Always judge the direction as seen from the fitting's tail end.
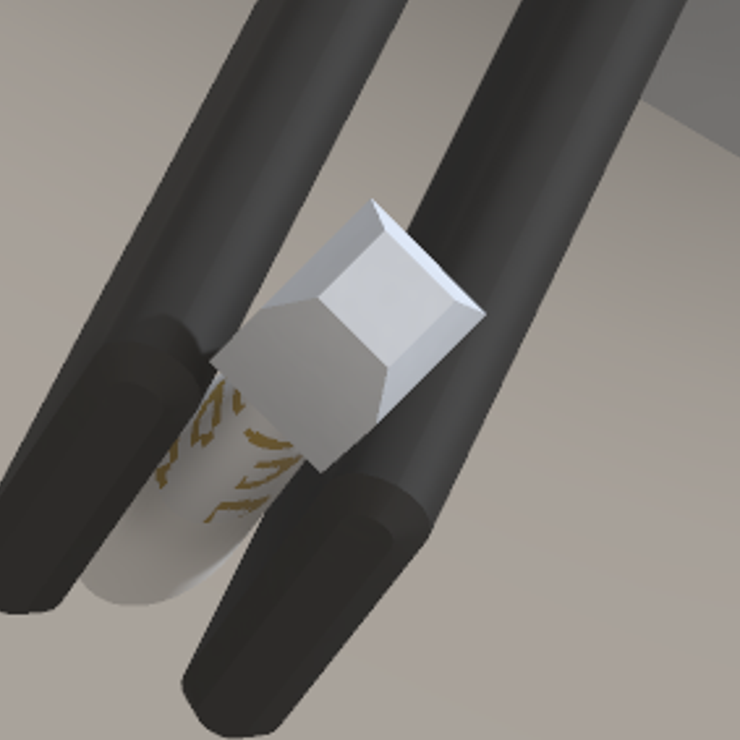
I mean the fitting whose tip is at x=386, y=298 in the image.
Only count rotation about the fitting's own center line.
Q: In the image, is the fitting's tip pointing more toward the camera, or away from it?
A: Toward
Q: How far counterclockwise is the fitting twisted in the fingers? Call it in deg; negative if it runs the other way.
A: 16
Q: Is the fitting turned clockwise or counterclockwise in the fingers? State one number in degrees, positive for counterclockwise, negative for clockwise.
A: 16
